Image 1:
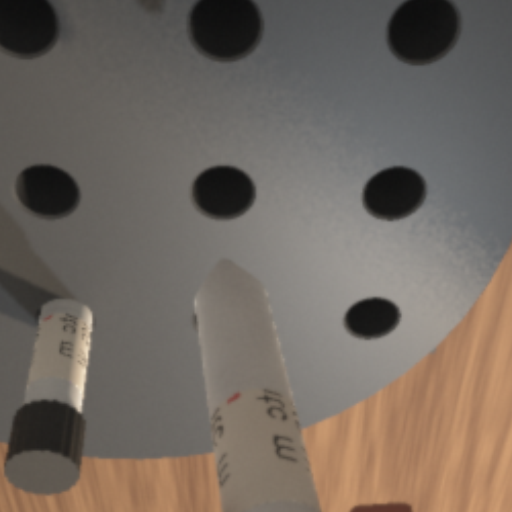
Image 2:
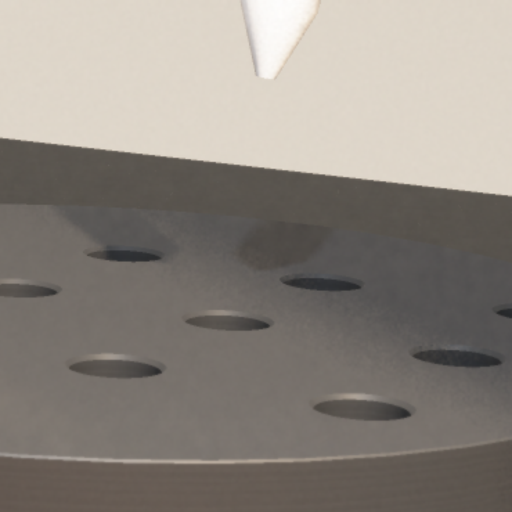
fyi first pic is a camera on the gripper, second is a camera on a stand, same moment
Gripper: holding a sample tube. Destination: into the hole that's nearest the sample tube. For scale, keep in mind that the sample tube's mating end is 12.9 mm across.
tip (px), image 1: (224, 265)
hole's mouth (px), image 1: (222, 193)
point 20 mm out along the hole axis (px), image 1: (224, 248)
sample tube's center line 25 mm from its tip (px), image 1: (240, 348)
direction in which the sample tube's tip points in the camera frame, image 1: [-0.14, -0.60, 0.79]
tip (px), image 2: (265, 77)
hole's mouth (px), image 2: (227, 320)
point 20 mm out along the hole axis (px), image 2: (235, 198)
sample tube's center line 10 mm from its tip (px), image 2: (276, 15)
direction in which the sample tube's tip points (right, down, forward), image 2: [-0.17, 0.96, 0.23]
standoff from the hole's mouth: 38.2 mm
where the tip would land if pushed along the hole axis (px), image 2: (251, 309)
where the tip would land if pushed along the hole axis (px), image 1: (220, 153)
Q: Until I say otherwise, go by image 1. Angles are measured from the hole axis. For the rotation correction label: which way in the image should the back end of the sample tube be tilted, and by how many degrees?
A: Left, 4.8°
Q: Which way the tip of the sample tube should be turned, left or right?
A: It should be turned to the right.
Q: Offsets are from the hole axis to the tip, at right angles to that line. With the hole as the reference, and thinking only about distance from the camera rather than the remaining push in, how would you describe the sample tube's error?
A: Closer to the camera than the target
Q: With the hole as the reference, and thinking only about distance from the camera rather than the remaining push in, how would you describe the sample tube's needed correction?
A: Further from the camera
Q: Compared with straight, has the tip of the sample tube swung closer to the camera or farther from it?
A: farther
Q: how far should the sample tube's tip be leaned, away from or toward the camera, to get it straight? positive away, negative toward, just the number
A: -6.7°
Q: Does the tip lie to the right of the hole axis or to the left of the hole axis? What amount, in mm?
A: left, 0.2 mm
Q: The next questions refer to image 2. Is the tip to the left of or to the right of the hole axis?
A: right
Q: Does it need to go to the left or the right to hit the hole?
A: left
